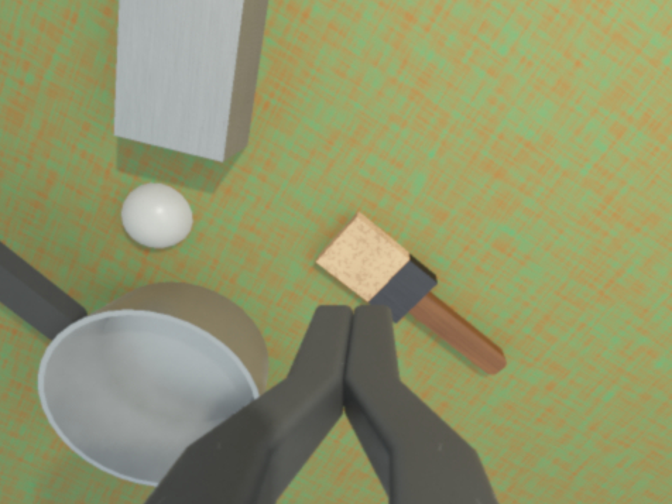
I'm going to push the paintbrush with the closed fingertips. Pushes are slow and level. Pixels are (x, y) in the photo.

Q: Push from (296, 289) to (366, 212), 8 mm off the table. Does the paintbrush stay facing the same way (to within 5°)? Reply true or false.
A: false
